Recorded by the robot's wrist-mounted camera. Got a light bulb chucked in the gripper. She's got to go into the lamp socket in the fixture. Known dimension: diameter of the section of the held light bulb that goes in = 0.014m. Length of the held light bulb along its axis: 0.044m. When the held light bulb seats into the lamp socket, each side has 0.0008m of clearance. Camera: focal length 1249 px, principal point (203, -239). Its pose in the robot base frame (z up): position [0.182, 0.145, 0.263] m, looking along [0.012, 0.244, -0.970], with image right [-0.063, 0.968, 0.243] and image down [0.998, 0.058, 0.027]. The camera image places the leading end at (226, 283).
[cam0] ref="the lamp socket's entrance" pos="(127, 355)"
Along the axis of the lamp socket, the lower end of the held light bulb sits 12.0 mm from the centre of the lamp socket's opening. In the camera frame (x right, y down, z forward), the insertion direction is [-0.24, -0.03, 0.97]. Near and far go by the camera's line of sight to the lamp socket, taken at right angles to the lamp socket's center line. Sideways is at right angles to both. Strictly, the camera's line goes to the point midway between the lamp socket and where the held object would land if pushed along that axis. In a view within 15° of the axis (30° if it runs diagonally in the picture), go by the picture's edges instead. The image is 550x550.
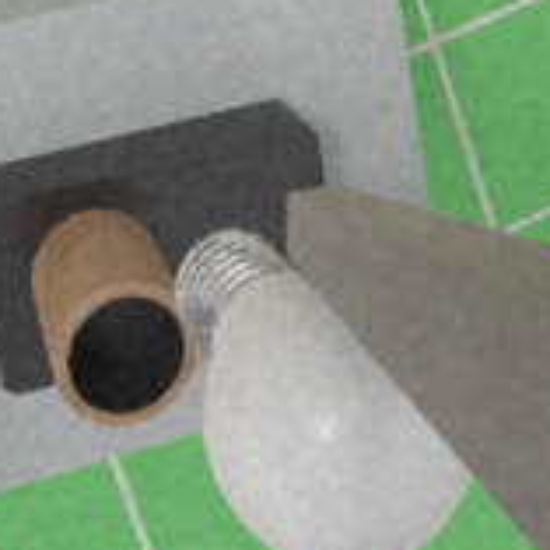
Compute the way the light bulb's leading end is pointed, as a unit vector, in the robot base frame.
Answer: [0.01, -0.11, -0.99]
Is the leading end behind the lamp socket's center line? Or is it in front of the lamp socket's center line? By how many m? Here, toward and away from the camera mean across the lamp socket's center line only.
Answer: 0.0081 m in front
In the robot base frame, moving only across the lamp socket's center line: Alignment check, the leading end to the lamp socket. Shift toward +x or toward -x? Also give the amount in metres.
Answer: 0.0141 m +x
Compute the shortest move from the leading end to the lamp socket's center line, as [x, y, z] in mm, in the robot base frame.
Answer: [14.1, -9.1, 0.0]
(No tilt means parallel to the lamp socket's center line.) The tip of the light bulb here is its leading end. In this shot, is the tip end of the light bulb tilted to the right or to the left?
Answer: It's tilted to the left.
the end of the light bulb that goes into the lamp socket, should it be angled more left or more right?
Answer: right
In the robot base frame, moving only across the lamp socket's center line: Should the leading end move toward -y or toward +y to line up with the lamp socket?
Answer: -y
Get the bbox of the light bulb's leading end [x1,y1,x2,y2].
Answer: [173, 228, 276, 338]
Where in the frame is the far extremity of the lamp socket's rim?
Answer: (151, 405)
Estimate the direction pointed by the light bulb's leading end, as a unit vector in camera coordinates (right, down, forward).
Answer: [-0.35, -0.02, 0.94]
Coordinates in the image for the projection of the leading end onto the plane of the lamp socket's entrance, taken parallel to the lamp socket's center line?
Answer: (202, 243)
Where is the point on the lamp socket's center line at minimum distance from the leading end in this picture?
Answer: (145, 404)
